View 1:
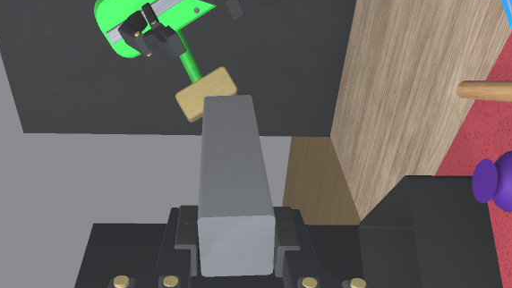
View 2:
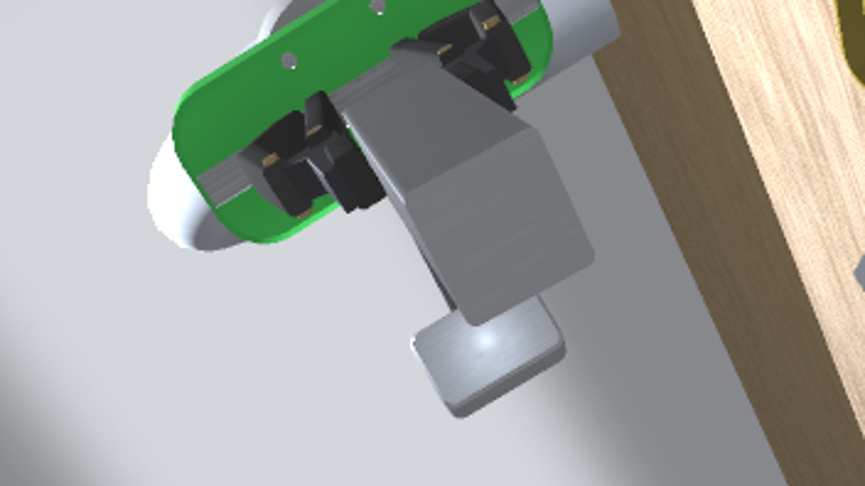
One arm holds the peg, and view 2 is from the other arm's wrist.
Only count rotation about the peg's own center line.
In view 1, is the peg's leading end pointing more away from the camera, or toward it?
Away

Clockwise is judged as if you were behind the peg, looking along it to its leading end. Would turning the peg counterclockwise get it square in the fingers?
No

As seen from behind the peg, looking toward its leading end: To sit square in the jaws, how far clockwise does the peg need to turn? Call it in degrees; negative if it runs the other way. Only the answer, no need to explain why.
3
